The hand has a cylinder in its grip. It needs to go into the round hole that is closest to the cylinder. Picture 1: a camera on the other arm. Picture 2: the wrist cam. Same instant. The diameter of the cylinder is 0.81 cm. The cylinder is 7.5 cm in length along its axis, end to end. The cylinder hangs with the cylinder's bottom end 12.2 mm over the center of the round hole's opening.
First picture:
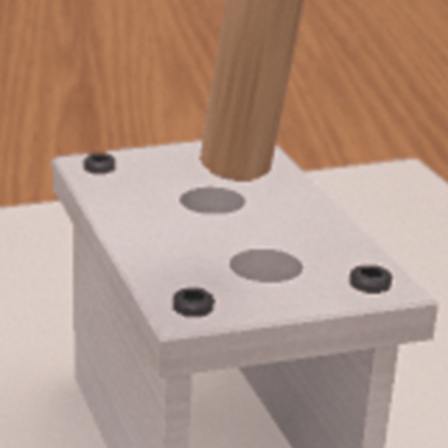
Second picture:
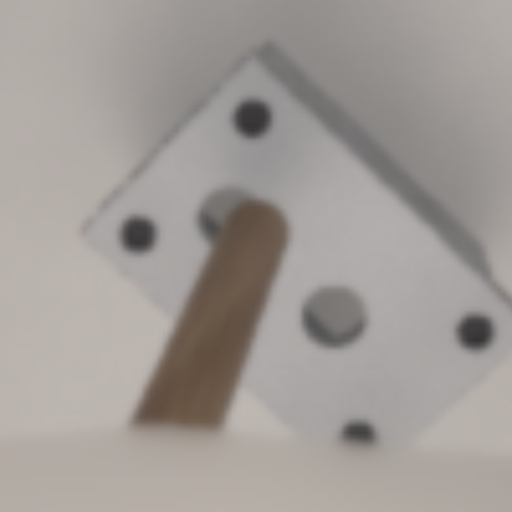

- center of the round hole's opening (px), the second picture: (230, 219)
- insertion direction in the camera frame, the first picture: [0.05, 0.87, 0.48]
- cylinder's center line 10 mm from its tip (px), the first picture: (249, 86)
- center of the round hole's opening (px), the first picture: (265, 265)
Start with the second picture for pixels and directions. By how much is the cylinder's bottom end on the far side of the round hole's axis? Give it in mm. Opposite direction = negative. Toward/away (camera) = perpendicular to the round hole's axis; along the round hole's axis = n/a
-3
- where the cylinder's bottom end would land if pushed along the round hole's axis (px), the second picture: (260, 203)
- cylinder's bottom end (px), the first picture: (233, 170)
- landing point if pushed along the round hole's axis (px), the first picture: (228, 264)
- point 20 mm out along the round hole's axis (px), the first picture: (277, 105)
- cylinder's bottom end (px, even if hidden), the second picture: (257, 229)
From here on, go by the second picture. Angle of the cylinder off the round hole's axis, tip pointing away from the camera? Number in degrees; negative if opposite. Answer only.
-4
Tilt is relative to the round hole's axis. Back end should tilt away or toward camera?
toward
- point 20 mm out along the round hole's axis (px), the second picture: (221, 265)
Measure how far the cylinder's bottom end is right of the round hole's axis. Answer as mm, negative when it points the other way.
3
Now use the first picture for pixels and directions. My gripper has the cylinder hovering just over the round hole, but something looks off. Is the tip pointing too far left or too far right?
Too far left.
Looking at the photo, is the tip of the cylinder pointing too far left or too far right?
It's pointing too far left.
